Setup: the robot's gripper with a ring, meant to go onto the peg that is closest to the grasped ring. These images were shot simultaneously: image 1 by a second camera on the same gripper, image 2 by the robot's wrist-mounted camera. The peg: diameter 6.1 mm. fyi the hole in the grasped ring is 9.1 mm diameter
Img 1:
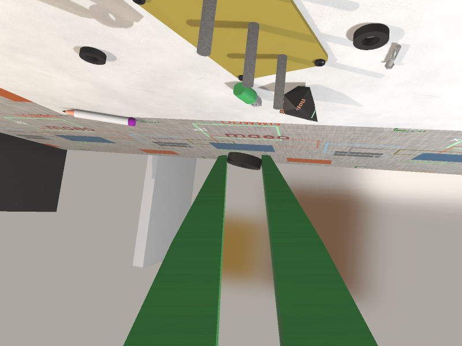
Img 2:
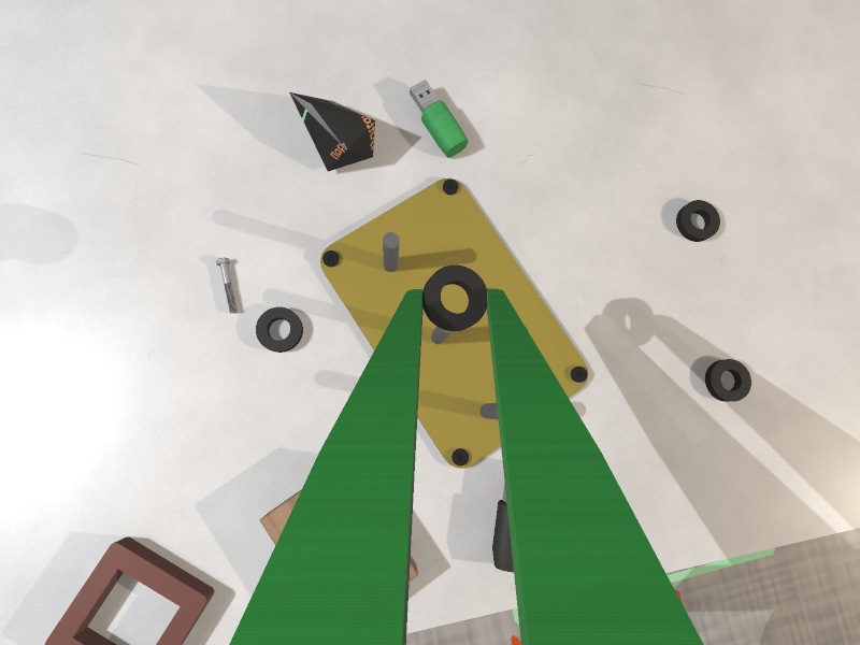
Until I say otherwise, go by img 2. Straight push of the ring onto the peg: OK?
Not yet. Tilt the ring's back end 7.3° left, pivoting on its leading end. Shift the ring 3 mm right. Then guide it straight on.
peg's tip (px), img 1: (247, 85)
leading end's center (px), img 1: (245, 156)
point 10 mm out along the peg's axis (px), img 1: (245, 103)
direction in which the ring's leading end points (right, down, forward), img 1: [0.23, -0.97, 0.11]
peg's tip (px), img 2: (447, 324)
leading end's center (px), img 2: (452, 300)
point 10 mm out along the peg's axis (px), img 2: (450, 319)
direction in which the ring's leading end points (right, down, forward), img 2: [-0.21, 0.16, 0.96]
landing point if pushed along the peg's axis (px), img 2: (440, 321)
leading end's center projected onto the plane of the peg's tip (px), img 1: (252, 86)
